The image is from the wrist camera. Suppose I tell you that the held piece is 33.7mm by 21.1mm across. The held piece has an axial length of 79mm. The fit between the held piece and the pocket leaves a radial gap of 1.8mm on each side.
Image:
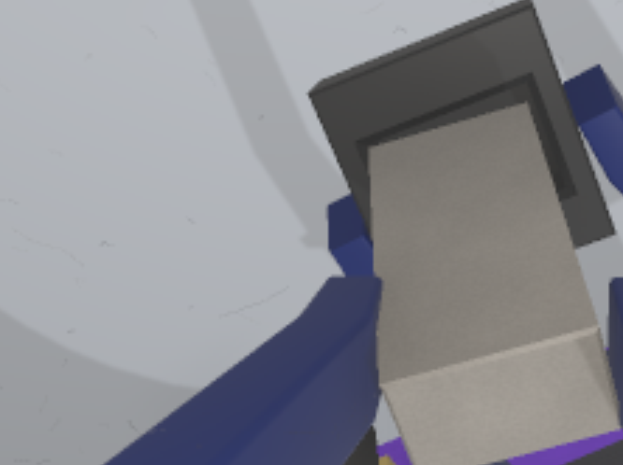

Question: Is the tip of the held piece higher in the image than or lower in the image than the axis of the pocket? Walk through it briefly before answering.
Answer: Tip at (460, 167), pocket at (466, 168)
Gap along the axis ≈ 9.0 mm
Pushed straight in, it lands at (462, 158)
Its miss has a component of 10.2 px up in the image
Scale that way ≈ 4.51 px/mm
Offset = 10.2 / 4.51 = 2.3 mm
So: higher
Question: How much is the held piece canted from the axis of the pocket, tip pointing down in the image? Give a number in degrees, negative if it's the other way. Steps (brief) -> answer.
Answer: Tip at (460, 167)
50 mm back along its center line: (485, 302)
If it were straight, that would be at (451, 234)
The difference has a component of 71.3 px down in the image
At about 5.56 px/mm, that's 71.3 / 5.56 = 12.8 mm
Its back end leans asin(12.8 / 50) = 15° that way, so its tip points up in the image
So: -15
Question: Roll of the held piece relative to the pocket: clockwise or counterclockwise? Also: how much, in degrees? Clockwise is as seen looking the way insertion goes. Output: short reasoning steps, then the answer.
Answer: Across its tip, its midline runs from (387, 188) to (534, 146)
Matched to the pocket, that would run from (390, 194) to (532, 139)
So it's rolled about 6° clockwise
So: clockwise, 6 degrees
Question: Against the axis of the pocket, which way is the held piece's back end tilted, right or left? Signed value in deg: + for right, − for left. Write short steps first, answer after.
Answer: Tip at (460, 167)
50 mm back along its center line: (485, 302)
If it were straight, that would be at (451, 234)
The difference has a component of 34.2 px right
At about 5.86 px/mm, that's 34.2 / 5.86 = 5.8 mm
Its back end leans asin(5.8 / 50) = 7° that way, so its tip points left
So: 7
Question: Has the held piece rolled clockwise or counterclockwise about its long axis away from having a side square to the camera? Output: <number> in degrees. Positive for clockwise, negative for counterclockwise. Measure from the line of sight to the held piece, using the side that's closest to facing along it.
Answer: -6
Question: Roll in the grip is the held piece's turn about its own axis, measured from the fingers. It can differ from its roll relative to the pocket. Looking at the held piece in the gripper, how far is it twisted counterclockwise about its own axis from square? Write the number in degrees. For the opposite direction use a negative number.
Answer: 14
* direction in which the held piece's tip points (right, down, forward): [-0.09, -0.57, 0.81]
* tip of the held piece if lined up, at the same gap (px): (465, 178)
